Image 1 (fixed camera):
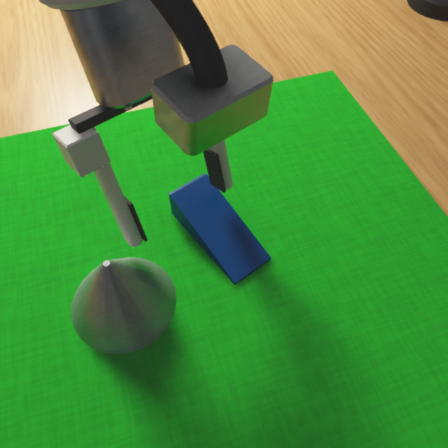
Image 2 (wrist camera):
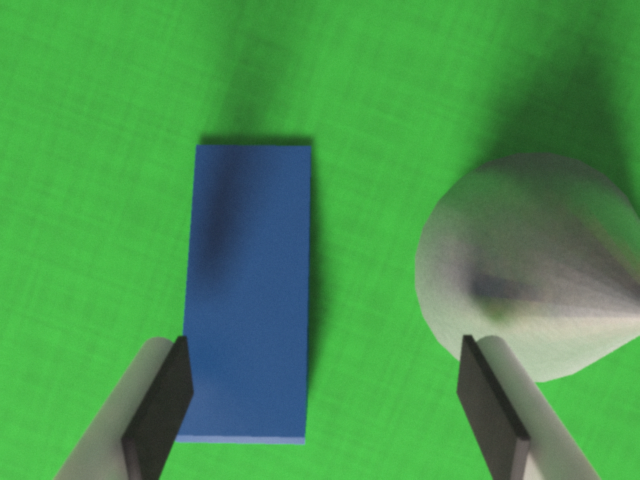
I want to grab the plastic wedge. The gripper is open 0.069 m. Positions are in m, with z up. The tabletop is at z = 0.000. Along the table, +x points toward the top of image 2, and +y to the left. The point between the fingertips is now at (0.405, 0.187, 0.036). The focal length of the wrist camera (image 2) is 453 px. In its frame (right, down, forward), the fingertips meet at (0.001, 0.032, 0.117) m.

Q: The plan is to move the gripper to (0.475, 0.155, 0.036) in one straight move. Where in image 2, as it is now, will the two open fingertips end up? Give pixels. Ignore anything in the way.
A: (315, 87) and (598, 84)

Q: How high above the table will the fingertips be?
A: 0.036 m

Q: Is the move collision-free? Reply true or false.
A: false

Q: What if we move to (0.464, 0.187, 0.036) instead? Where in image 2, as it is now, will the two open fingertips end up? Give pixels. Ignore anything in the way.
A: (185, 135) and (465, 132)

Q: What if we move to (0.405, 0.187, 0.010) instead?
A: (215, 334) and (433, 333)

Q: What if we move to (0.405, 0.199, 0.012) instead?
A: (176, 336) and (398, 335)

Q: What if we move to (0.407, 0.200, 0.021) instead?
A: (162, 340) and (398, 339)

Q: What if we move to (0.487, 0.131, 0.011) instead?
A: (398, 67) and (631, 65)
